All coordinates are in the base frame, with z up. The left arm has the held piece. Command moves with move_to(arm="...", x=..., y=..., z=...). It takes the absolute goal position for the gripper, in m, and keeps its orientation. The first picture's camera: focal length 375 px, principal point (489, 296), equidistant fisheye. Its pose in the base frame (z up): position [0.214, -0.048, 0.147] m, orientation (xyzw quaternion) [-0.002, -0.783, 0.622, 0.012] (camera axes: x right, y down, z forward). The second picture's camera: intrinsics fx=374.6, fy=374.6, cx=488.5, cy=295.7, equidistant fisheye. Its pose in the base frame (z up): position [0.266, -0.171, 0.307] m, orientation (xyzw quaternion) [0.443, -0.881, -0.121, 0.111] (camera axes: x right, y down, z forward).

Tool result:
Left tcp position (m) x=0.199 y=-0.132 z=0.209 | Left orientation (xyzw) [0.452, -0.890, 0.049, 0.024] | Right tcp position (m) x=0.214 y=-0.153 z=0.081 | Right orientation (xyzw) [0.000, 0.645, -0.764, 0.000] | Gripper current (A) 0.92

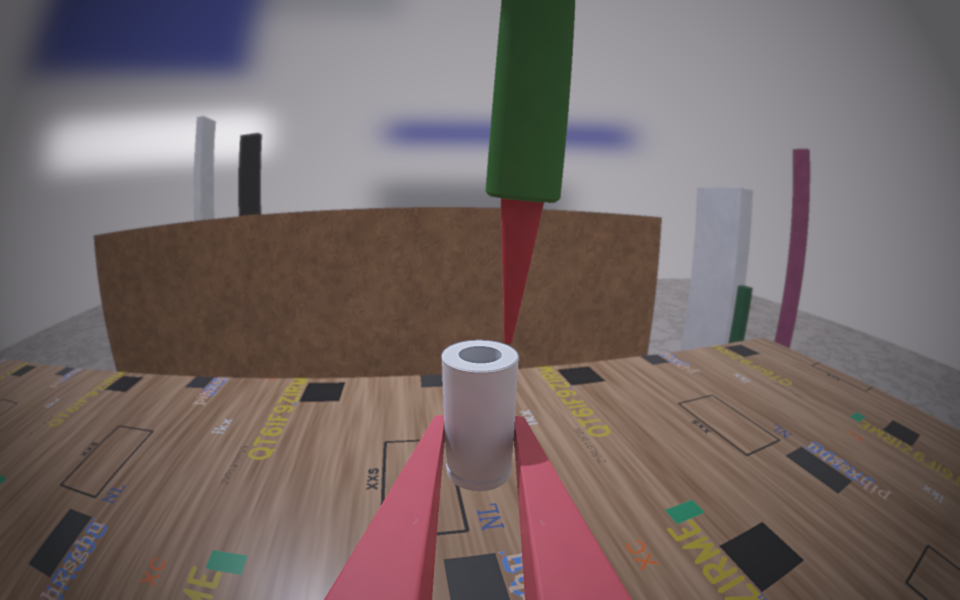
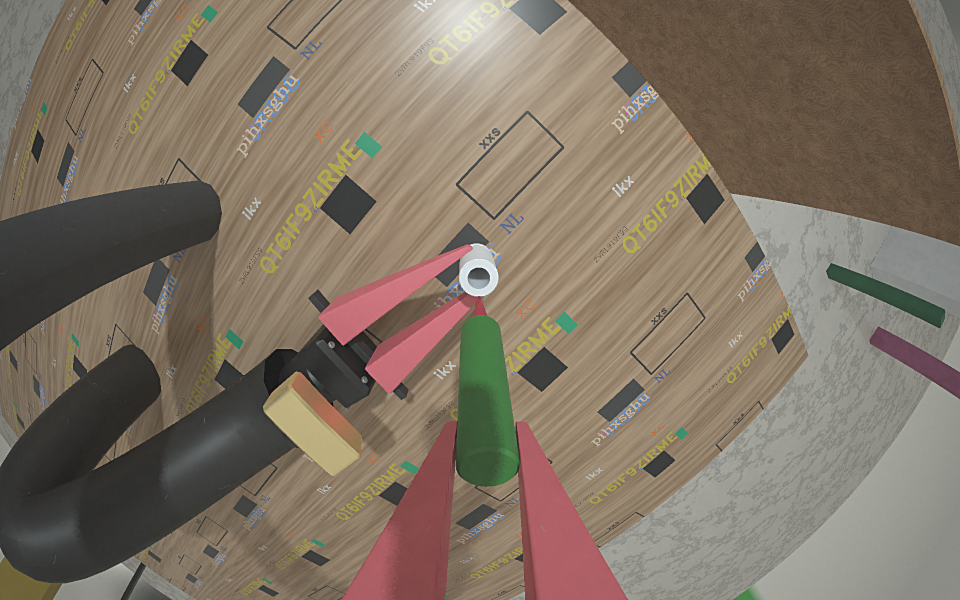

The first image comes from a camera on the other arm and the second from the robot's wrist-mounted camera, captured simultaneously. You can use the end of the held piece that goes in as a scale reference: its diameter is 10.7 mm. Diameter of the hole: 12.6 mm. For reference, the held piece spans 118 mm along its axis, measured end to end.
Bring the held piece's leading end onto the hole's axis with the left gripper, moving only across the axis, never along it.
move_to(arm="left", x=0.206, y=-0.138, z=0.209)
